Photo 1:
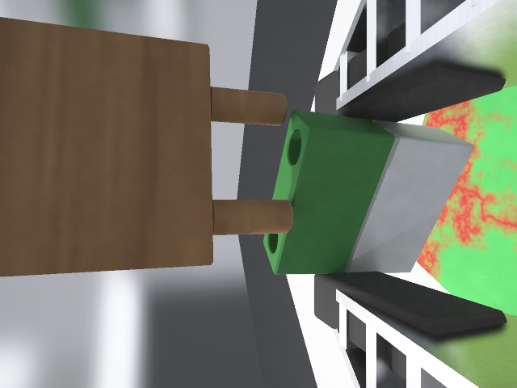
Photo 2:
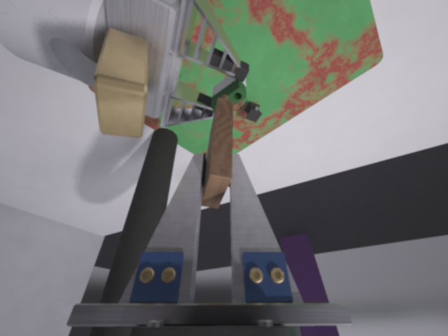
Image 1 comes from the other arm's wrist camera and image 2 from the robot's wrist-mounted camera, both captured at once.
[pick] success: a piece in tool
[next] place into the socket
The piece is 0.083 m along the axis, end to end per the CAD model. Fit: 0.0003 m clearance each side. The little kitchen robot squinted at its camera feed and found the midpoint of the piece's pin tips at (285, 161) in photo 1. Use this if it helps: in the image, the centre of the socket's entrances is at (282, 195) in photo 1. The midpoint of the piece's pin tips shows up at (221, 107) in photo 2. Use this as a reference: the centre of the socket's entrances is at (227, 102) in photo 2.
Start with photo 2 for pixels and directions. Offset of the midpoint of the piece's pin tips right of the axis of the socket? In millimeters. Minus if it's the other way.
-5
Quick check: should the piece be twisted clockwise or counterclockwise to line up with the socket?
clockwise
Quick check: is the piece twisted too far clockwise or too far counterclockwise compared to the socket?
counterclockwise
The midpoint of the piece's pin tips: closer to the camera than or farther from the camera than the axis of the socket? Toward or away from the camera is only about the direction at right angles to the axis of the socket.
Farther
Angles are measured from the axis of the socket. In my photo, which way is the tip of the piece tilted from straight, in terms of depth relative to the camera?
Away from the camera
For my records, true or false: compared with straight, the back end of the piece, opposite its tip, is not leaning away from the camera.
True
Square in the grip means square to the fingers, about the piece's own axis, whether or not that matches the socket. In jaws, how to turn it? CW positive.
-12°
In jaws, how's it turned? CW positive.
+12°
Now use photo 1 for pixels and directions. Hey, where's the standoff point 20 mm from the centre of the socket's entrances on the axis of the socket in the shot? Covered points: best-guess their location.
(169, 189)
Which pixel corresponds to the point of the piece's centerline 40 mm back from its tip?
(17, 152)
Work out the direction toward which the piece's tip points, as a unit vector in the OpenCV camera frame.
[0.96, 0.00, 0.27]
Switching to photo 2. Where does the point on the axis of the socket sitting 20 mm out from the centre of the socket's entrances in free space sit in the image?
(227, 118)
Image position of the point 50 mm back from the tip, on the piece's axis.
(217, 151)
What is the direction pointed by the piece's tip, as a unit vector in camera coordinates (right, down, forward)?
[0.04, -0.77, 0.64]
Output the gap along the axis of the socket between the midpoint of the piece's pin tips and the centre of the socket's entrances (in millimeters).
1 mm
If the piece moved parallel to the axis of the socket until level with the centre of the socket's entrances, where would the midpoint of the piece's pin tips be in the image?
(221, 106)
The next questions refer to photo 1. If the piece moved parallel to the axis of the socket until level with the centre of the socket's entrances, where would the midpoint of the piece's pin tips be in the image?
(289, 162)
